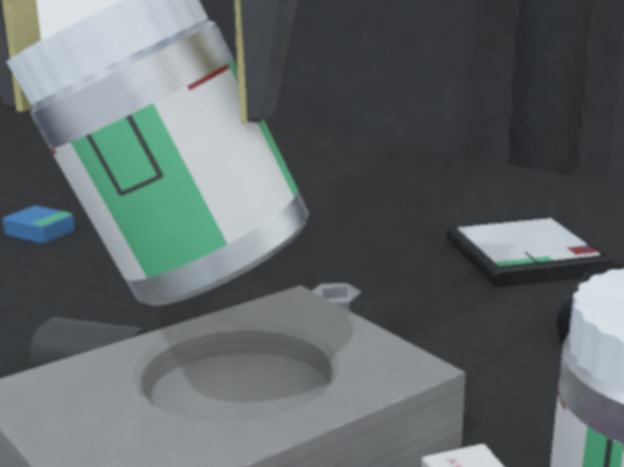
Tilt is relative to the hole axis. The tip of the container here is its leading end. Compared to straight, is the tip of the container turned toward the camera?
Yes
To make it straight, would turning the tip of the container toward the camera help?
No
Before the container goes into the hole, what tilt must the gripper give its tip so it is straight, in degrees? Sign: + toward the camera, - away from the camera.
-8°
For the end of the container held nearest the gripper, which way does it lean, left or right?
left
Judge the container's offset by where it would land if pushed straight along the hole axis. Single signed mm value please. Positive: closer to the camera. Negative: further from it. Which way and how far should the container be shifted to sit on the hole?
-5
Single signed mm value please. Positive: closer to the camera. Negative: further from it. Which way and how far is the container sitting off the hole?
5
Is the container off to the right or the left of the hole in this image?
The left
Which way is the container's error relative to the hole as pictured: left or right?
Left
